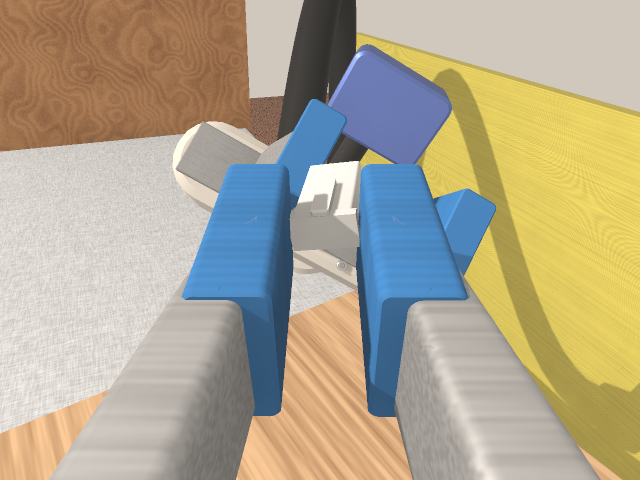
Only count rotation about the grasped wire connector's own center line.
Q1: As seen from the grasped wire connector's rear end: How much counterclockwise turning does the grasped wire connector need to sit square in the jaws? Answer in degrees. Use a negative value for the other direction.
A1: -9.8
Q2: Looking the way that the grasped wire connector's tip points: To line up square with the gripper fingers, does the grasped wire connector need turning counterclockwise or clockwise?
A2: Clockwise
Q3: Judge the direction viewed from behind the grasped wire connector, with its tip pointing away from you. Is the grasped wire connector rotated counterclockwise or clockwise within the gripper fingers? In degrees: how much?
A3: Counterclockwise, 9.8°
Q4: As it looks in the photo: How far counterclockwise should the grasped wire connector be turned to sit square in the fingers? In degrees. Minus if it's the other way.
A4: -9.8
